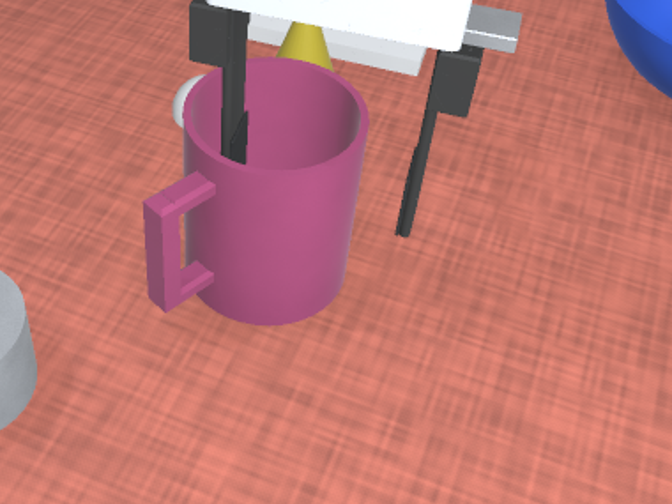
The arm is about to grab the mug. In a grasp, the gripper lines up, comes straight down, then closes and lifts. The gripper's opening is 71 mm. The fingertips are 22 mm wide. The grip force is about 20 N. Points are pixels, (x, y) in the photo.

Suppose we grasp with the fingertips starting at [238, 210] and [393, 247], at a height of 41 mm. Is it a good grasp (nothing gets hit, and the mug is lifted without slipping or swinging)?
Yes
